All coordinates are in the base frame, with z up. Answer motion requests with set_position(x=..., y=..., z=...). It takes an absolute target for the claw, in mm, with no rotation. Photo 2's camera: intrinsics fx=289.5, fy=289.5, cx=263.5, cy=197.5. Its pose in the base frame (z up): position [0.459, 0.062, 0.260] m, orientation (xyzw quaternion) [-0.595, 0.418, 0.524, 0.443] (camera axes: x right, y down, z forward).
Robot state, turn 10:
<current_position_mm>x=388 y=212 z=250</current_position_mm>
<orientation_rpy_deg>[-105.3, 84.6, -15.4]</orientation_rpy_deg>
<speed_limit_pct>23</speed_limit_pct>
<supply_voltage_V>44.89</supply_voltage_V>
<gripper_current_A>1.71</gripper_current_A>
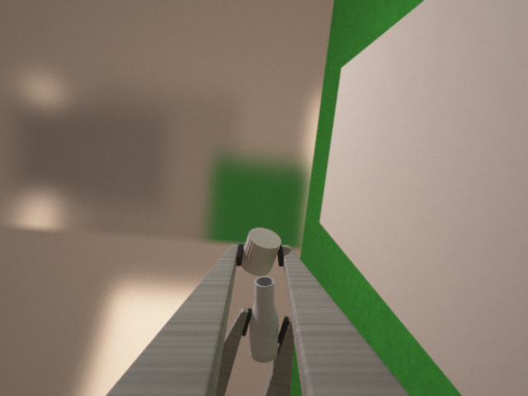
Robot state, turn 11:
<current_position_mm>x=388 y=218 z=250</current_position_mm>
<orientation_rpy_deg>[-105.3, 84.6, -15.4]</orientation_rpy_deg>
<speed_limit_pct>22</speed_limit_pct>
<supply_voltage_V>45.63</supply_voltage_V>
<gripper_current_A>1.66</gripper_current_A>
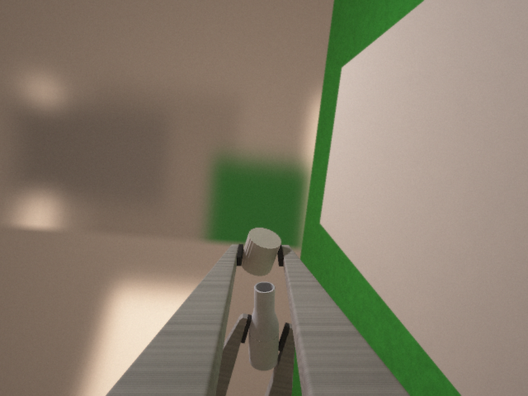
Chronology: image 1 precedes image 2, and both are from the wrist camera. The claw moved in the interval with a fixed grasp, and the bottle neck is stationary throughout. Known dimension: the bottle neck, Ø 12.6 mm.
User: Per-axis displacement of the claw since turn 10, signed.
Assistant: x=0 y=6 z=0

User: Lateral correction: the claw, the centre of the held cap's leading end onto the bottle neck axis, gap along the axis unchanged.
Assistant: set_position(x=388, y=218, z=245)
